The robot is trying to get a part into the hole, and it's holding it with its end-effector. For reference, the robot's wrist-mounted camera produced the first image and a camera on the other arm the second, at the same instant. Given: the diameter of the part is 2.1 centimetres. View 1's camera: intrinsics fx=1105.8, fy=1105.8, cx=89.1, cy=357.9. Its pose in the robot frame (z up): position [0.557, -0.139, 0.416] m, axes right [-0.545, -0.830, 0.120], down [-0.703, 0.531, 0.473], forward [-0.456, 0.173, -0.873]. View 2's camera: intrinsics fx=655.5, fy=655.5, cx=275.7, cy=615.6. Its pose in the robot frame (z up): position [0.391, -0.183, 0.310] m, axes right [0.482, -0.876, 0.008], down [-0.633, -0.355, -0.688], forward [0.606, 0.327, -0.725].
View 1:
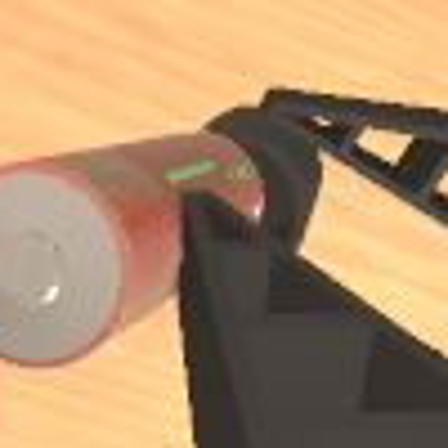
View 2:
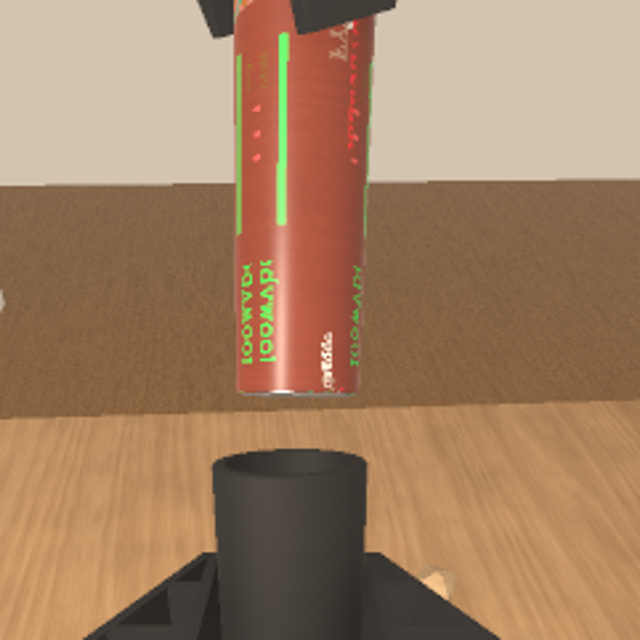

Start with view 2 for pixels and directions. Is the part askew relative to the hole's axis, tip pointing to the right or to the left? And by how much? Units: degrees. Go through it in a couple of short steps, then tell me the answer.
Tip at (297, 395)
50 mm back along its center line: (303, 44)
If it were straight, that would be at (294, 25)
The difference has a component of 10.1 px to the right
At about 6.85 px/mm, that's 10.1 / 6.85 = 1.5 mm
Its tail end leans asin(1.5 / 50) = 2° that way, so its tip points to the left
Final answer: Left, 2°

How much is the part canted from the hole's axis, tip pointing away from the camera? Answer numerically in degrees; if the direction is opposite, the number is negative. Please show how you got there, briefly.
If it were straight, the part would be seen about 85° from end-on
It's seen about 92° from end-on
Its tail end leans 92 - 85 = 7° further from the camera, so its tip points nearer to the camera
Final answer: -7

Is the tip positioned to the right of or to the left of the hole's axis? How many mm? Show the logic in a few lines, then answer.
Tip at (297, 395), hole at (289, 461)
Gap along the axis ≈ 10.3 mm
Pushed straight in, it lands at (297, 456)
Its miss has a component of 8.6 px to the right
Scale that way ≈ 5.71 px/mm
Offset = 8.6 / 5.71 = 1.5 mm
Final answer: Right, 1.5 mm

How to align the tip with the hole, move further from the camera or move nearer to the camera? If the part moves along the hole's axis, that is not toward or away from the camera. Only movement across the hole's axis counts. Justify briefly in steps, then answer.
View 2: tip at (297, 395), hole at (289, 461)
View 1: tip at (197, 198), hole at (227, 210)
Let g be the gap along the axis, d the offset away from view 2's camera, and s the offset to the right in view 2
s ≈ 1.5 mm
In view 2 it looks 11.0 mm out along the axis: 0.98 g + 0.17 d = 11.0
In view 1 it looks -4.9 mm across the axis (right is positive): -1.0 d - 0.04 s = -4.9
Solving: g = 10.4 mm, d = 4.8 mm
Final answer: Nearer
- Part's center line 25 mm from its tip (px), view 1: (154, 216)
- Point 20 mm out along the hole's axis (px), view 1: (209, 236)
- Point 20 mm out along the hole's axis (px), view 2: (287, 334)
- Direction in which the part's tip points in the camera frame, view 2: [-0.01, 0.96, 0.29]
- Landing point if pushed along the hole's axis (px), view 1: (207, 187)

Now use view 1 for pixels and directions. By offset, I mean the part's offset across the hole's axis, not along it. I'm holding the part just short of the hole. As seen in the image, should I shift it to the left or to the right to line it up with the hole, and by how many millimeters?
To the right, 3.5 mm

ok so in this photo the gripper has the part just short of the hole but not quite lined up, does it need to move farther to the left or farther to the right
farther to the right
